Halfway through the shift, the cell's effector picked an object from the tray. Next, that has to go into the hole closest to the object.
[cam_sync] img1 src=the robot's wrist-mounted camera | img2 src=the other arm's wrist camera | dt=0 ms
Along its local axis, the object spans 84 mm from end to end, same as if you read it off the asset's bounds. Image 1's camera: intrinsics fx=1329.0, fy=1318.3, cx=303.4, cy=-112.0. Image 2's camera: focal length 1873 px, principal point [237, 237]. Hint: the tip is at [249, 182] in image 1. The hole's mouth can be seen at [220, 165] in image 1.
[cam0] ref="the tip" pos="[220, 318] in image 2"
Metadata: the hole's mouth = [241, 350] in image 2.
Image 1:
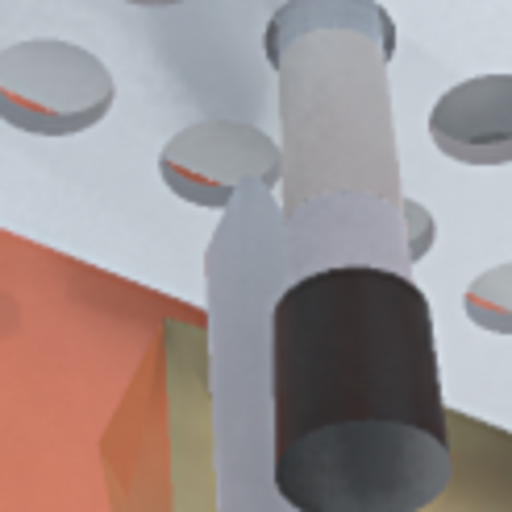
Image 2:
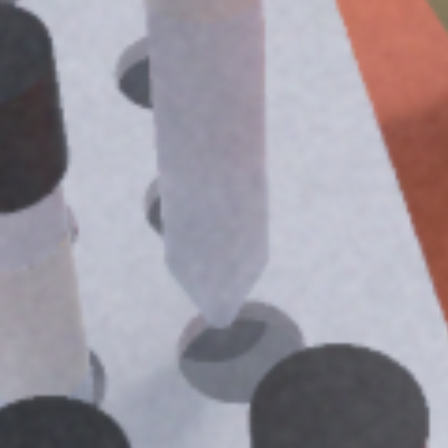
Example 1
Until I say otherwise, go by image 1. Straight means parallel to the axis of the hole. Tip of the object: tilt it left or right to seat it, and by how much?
Right by 4.2°
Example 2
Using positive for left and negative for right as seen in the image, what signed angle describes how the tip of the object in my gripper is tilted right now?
4.2°
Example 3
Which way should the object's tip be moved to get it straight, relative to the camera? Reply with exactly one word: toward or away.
away
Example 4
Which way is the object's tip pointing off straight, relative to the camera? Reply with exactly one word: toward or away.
toward
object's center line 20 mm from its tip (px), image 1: [264, 350]
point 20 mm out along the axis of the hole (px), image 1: [216, 319]
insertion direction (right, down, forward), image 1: [-0.03, -0.55, 0.83]
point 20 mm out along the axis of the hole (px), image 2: [234, 223]
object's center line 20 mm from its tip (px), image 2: [212, 173]
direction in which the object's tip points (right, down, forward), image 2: [0.03, 0.71, 0.70]
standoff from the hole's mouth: 2.5 mm
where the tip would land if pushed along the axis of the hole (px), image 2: [221, 333]
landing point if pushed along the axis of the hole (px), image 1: [249, 165]
